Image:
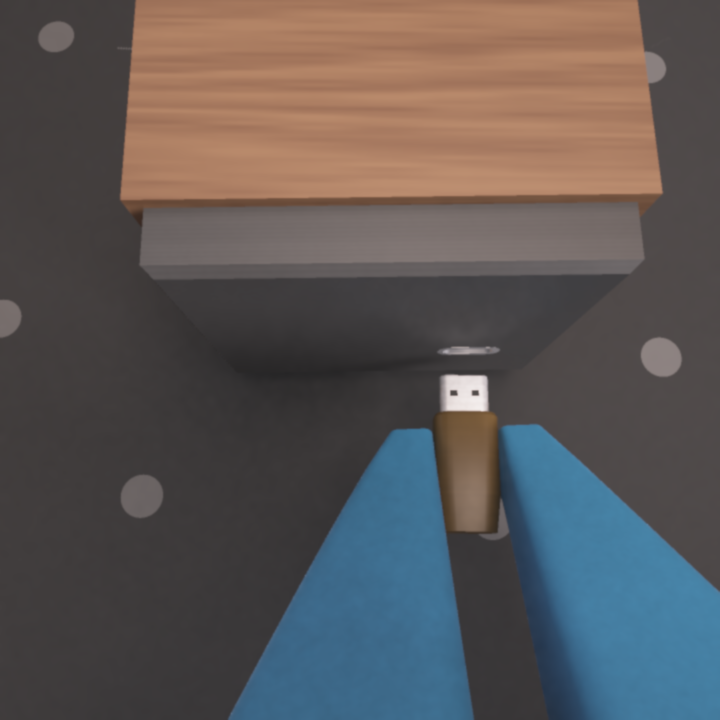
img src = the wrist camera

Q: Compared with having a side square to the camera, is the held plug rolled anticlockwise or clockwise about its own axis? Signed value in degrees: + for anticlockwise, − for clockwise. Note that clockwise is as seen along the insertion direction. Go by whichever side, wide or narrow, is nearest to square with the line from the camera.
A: -7
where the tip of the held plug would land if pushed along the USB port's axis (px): (462, 354)
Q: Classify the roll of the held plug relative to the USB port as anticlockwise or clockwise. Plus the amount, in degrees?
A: anticlockwise, 2 degrees
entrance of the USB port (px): (468, 350)
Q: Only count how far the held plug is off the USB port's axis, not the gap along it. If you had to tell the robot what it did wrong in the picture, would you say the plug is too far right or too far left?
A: I'd say it's too far left.
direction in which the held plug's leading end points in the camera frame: [0.02, -0.95, 0.31]
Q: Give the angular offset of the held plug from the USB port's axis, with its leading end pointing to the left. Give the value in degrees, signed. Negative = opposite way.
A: -1
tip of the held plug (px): (463, 376)
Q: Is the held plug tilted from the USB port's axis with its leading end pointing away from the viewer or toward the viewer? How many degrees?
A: away, 5 degrees
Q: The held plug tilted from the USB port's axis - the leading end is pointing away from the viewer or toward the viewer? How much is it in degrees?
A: away, 5 degrees
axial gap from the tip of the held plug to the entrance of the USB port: 4.0 mm
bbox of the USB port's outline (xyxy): [442, 348, 494, 353]
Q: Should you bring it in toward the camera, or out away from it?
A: In toward the camera
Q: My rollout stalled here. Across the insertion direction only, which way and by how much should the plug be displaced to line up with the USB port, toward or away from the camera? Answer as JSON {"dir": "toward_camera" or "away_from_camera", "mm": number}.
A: {"dir": "toward_camera", "mm": 2.2}
